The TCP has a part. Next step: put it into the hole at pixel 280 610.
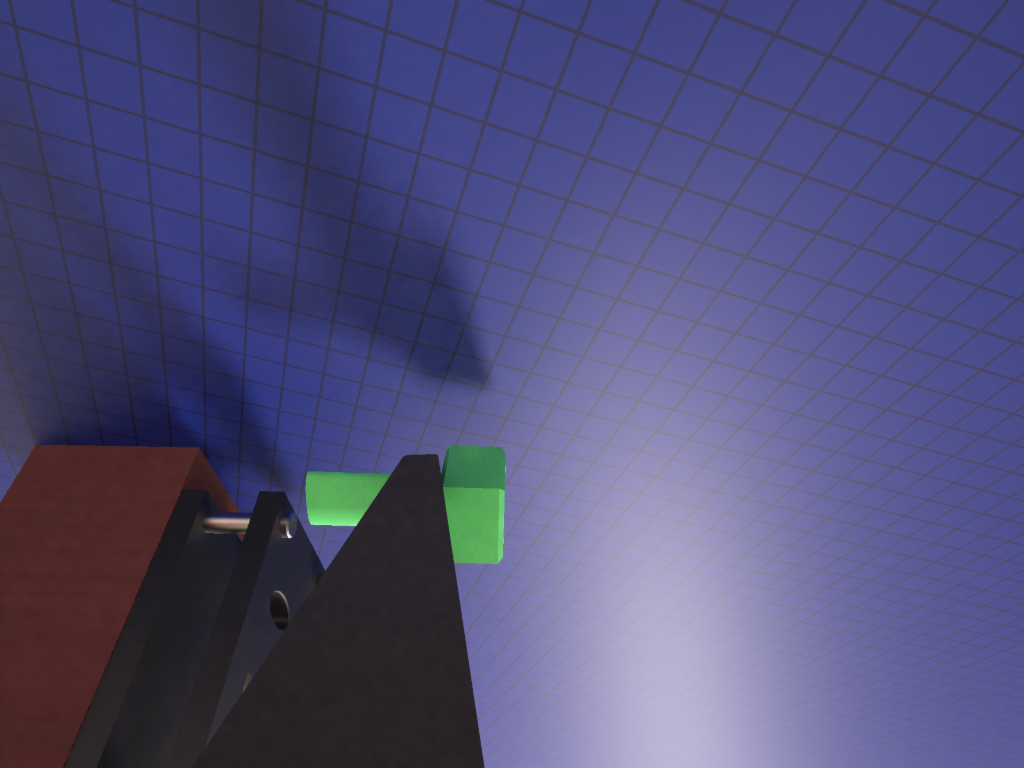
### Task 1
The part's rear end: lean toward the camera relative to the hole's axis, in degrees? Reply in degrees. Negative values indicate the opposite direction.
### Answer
-4
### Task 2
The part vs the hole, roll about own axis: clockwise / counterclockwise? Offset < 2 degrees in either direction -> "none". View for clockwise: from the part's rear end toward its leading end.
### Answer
Clockwise
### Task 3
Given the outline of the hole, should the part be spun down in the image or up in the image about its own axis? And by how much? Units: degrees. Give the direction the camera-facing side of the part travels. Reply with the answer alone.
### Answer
26 degrees down
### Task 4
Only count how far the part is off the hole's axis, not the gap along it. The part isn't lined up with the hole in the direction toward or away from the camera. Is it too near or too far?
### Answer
Too near
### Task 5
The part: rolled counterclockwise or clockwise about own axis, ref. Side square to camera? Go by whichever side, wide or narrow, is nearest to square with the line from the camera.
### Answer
Counterclockwise
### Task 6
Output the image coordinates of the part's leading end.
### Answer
(310, 498)
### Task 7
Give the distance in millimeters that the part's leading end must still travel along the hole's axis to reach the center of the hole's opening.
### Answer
10.6 mm
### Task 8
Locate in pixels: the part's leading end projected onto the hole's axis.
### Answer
(324, 612)
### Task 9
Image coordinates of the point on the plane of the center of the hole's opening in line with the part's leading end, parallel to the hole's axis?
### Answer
(262, 497)
